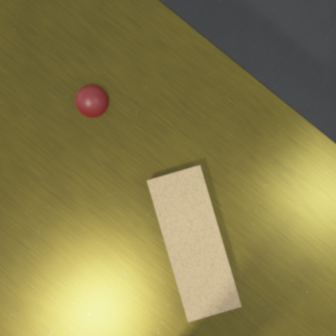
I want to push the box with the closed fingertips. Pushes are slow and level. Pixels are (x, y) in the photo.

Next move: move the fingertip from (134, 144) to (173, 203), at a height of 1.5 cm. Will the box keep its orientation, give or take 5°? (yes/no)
yes
